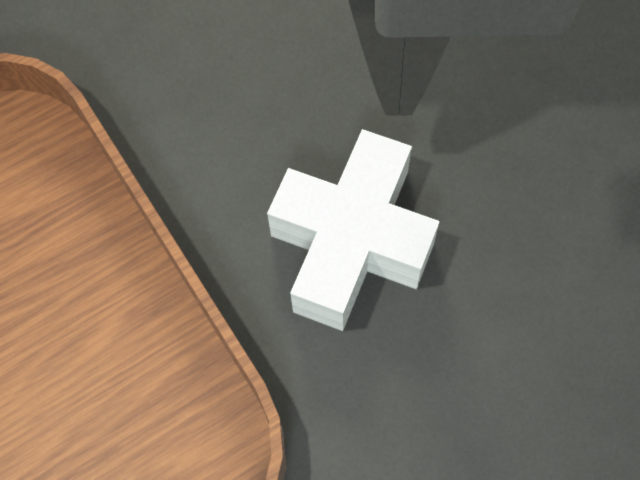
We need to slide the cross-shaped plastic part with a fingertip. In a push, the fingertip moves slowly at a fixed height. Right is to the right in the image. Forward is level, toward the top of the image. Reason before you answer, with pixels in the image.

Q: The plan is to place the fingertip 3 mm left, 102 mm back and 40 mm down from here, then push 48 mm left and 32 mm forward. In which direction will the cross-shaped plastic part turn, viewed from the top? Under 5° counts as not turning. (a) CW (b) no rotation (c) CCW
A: Center of mass: (352, 229)
Path: (393, 362) to (283, 292)
Looking along the push, its line passes 43 mm left of the center of mass.
Pushing on the left turns it clockwise.
Answer: a
